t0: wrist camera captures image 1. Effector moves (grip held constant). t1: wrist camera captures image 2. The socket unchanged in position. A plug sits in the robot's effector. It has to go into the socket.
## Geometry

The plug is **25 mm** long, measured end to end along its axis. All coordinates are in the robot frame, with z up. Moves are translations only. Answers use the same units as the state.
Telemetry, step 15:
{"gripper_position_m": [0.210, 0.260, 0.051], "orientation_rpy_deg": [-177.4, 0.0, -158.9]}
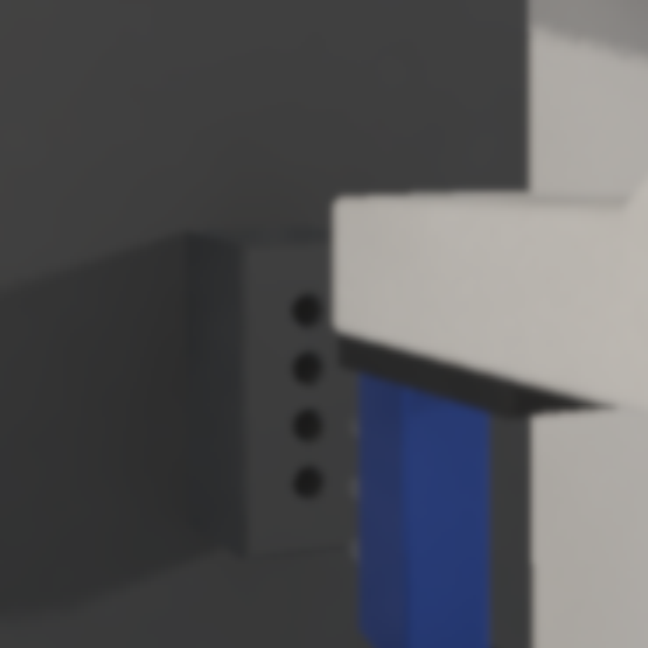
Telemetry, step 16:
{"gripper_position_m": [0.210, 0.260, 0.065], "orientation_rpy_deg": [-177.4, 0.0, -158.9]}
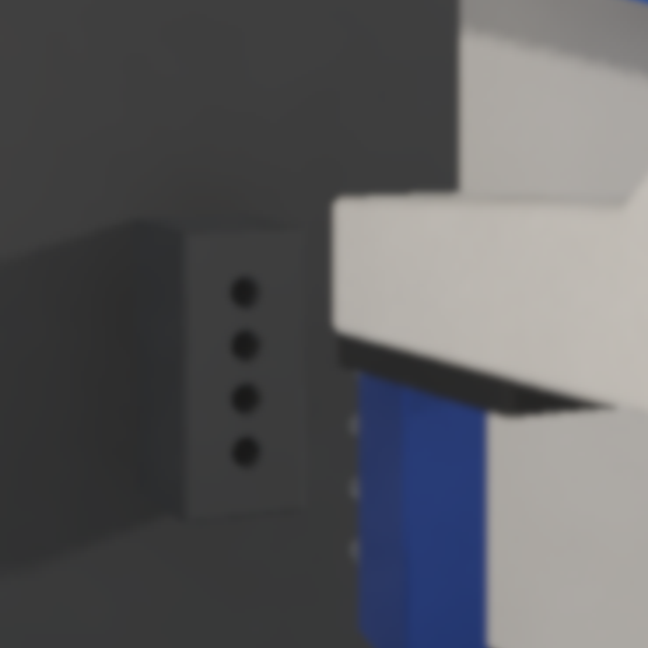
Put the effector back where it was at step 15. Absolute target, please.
[0.210, 0.260, 0.051]
